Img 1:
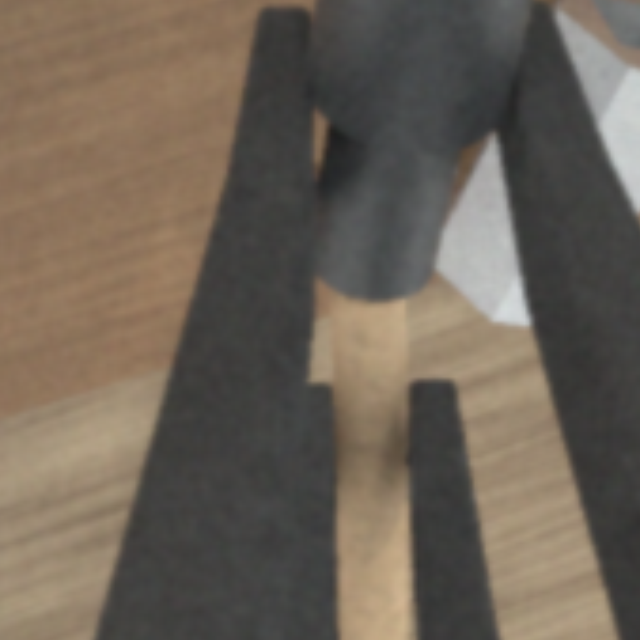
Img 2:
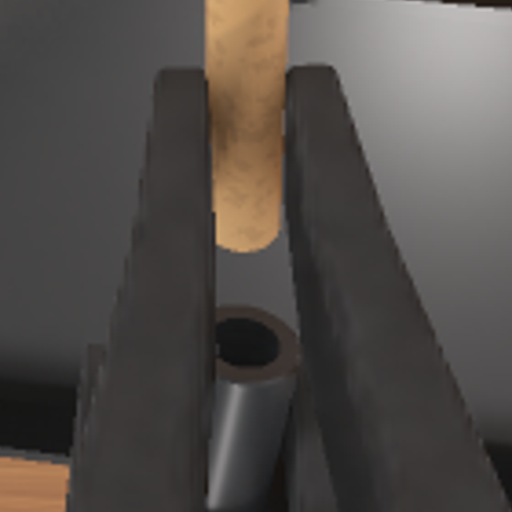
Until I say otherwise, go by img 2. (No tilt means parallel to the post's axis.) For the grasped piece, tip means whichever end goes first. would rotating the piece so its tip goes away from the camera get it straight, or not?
no
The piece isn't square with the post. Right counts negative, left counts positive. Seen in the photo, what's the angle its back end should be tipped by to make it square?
-8°
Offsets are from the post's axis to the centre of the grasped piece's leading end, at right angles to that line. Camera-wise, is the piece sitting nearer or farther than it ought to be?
nearer
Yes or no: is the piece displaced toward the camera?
Yes
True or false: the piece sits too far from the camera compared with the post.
False
